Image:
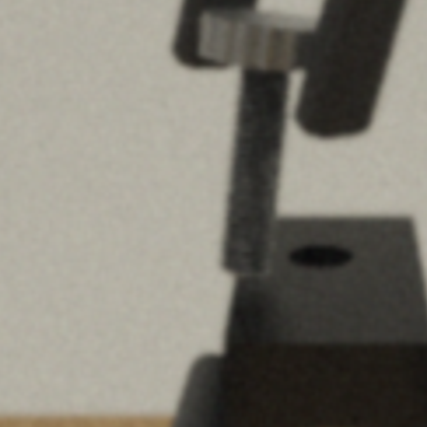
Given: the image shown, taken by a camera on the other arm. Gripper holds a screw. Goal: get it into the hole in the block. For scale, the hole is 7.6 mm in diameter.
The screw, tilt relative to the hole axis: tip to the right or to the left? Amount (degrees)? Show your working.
Tip at x=244, y=269
20 mm back along its center line: x=264, y=89
If it were straight, that would be at x=239, y=91
The difference has a component of 23.9 px to the right
At about 9.64 px/mm, that's 23.9 / 9.64 = 2.5 mm
Its back end leans asin(2.5 / 20) = 7° that way, so its tip points to the left
=> 7° left
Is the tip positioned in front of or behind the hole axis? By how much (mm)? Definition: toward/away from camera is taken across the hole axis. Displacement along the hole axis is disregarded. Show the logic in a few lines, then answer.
Tip at x=244, y=269, hole at x=320, y=256
Gap along the axis ≈ 1.9 mm
Pushed straight in, it lands at x=245, y=284
Its miss has a component of 27.3 px toward the viewer
Scale that way ≈ 3.39 px/mm
Offset = 27.3 / 3.39 = 8.1 mm
=> 8.1 mm in front
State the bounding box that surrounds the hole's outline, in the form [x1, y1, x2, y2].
[288, 244, 352, 268]
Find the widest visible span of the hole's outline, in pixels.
65
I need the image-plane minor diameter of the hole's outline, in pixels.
24
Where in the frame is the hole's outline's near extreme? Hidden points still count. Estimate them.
x=321, y=268
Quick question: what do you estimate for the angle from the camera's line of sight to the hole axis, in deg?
68
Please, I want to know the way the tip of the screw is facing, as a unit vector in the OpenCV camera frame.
[-0.12, 0.91, 0.40]
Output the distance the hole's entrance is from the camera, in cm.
13.6 cm
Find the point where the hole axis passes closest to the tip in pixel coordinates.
x=320, y=241
